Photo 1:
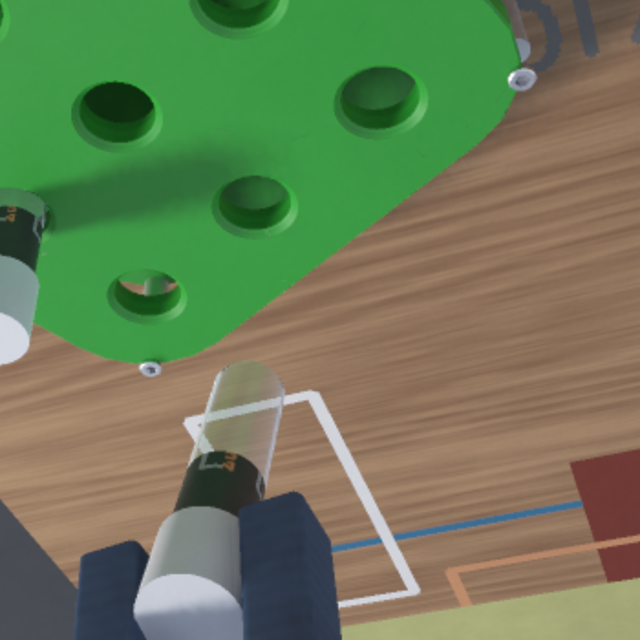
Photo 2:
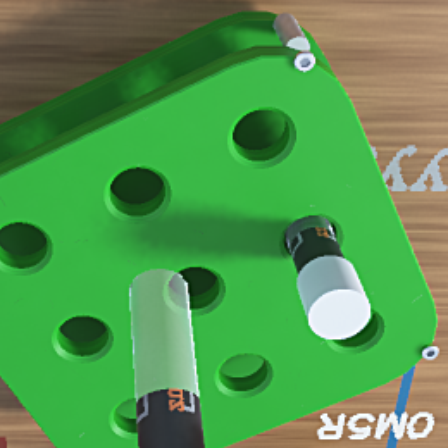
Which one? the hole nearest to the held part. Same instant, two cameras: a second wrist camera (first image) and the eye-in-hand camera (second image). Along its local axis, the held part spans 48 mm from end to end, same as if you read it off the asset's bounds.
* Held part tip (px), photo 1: (249, 388)
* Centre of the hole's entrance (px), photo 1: (254, 207)
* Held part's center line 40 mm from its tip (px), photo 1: (201, 571)
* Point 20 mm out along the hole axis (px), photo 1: (255, 295)
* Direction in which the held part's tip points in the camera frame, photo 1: [0.19, -0.38, 0.90]
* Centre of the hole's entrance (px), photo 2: (137, 195)
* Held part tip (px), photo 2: (157, 283)
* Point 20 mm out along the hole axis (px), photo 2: (142, 246)
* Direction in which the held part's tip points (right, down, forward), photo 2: [-0.07, -0.78, 0.62]
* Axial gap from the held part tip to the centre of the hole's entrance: 35.9 mm
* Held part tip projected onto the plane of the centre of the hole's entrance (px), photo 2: (147, 185)
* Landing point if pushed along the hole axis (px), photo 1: (248, 220)

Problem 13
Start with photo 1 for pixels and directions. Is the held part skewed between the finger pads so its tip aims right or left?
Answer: Right

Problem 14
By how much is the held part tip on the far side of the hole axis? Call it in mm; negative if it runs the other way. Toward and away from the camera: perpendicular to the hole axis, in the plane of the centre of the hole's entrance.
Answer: 2.9

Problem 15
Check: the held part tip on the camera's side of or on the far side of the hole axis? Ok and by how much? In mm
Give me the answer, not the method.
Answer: Far side, 2.9 mm

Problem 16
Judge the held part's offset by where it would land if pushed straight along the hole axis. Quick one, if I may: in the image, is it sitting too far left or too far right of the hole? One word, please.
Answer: left

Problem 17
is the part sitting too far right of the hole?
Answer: no

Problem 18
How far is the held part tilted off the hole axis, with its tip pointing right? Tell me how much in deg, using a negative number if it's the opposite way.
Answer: 8.1

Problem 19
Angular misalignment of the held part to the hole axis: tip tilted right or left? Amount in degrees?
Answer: Right, 8.1°

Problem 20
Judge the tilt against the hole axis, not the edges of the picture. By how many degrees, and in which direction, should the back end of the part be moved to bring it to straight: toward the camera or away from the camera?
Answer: 19.0°, away from the camera

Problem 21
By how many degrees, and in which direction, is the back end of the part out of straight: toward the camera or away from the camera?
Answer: 19.0°, toward the camera
